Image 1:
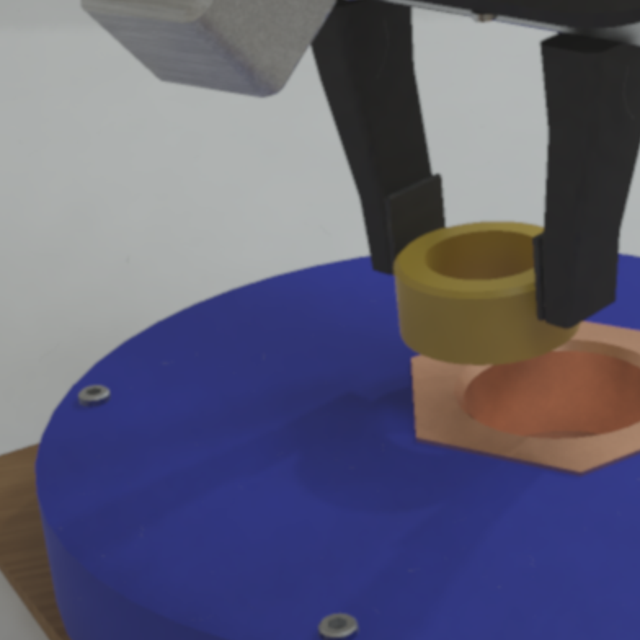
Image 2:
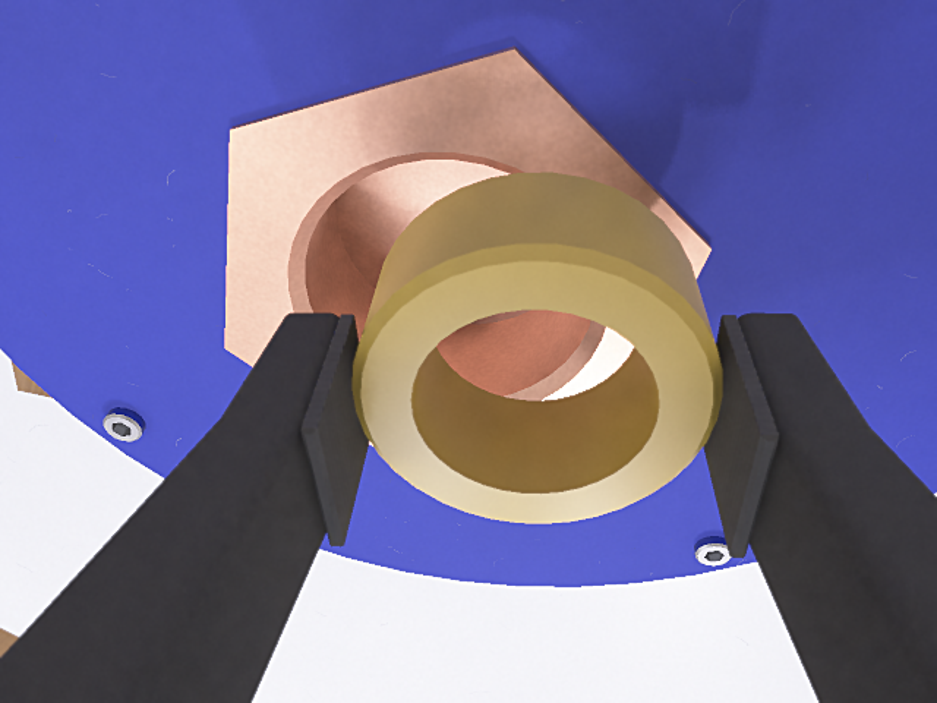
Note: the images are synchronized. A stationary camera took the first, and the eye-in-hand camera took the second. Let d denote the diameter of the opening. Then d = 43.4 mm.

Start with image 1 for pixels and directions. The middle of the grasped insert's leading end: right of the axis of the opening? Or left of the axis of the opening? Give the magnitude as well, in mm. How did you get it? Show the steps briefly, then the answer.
Leading end at (490, 323), opening at (561, 386)
Gap along the axis ≈ 14.8 mm
Pushed straight in, it lands at (493, 384)
Its miss has a component of 68.4 px left
Scale that way ≈ 4.53 px/mm
Offset = 68.4 / 4.53 = 15.1 mm
Answer: Left, 15.1 mm

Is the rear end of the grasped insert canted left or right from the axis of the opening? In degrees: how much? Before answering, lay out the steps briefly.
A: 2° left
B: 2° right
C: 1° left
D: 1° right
Leading end at (490, 323)
10 mm back along its center line: (487, 281)
If it were straight, that would be at (488, 281)
The difference has a component of 1.3 px left
At about 4.65 px/mm, that's 1.3 / 4.65 = 0.3 mm
Its rear end leans asin(0.3 / 10) = 2° that way, so its leading end points right
Answer: A

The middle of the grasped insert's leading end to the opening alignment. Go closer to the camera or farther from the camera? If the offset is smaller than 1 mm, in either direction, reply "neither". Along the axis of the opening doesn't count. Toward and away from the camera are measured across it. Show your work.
Image 1: leading end at (490, 323), opening at (561, 386)
Image 2: leading end at (534, 320), opening at (447, 303)
Let g be the gap along the axis, d the offset away from image 1's camera, and s the offset to the right in image 1
s ≈ -15.1 mm
In image 1 it looks 14.0 mm out along the axis: 0.89 g + 0.46 d + 0.01 s = 14.0
In image 2 it looks 10.9 mm across the axis (right is positive): 0.79 d - 0.61 s = 10.9
Solving: g = 14.8 mm, d = 2.1 mm
Answer: Closer

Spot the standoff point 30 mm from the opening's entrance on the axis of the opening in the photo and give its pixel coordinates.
(558, 260)

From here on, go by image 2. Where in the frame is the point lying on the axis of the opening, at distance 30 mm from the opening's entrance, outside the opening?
(420, 454)

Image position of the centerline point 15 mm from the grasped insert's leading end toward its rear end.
(533, 402)

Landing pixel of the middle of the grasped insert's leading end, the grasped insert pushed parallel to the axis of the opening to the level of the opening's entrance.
(535, 256)
